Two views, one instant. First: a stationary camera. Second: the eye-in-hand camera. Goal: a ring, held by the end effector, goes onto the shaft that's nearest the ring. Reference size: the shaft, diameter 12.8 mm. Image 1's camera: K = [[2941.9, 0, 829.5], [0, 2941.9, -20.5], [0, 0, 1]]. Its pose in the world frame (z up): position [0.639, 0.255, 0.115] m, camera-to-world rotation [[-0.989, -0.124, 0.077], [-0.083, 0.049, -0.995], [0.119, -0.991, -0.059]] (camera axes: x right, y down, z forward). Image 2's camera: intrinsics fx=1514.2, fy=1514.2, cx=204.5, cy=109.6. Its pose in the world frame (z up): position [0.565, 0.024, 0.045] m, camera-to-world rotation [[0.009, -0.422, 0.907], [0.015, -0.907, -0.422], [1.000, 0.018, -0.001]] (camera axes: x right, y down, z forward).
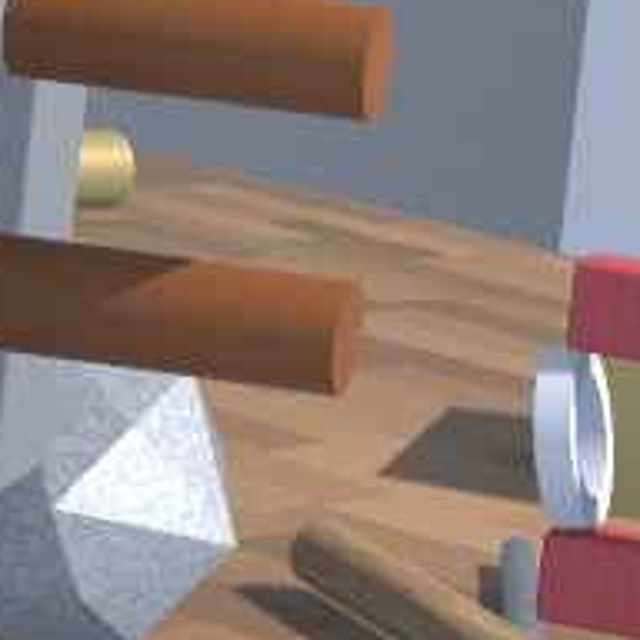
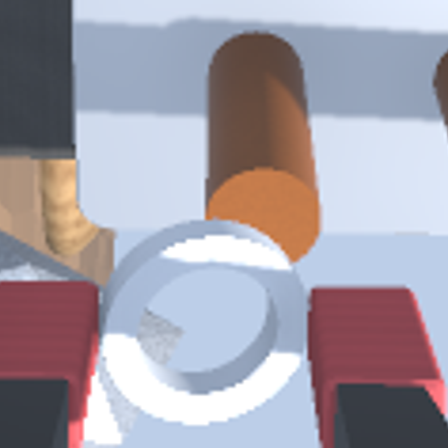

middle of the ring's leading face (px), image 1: [554, 437]
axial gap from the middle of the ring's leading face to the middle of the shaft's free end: 24 mm
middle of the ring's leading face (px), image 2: [199, 310]
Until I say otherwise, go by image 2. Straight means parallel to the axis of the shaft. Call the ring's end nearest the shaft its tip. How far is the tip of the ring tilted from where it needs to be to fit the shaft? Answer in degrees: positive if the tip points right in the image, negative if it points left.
-12°
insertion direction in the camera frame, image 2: [0.01, -0.42, 0.91]
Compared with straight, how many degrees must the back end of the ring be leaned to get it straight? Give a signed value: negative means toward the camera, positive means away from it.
+3°
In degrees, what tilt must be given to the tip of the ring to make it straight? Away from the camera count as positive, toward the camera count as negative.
-3°
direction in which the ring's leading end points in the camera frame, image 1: [-0.99, 0.09, 0.14]
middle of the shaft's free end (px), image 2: [263, 220]
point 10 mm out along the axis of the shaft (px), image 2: [265, 267]
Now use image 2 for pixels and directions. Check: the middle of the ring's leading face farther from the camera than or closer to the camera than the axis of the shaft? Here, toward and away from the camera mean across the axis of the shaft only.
closer
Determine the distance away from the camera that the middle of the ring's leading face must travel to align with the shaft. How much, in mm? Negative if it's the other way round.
+4
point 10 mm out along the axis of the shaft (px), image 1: [438, 351]
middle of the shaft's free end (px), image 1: [348, 338]
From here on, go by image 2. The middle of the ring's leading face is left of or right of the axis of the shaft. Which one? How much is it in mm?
7 mm left
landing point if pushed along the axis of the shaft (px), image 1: [332, 406]
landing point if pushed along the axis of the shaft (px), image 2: [202, 189]
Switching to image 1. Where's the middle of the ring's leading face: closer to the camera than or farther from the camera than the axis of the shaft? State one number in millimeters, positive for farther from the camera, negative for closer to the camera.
-2
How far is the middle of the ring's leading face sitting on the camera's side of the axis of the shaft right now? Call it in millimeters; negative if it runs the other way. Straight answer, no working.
+2
